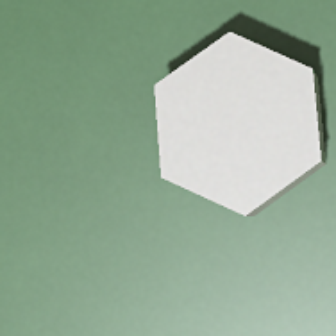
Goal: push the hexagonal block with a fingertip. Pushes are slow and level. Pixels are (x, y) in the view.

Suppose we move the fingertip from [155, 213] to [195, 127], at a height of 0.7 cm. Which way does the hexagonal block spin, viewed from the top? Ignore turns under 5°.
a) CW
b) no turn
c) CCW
a
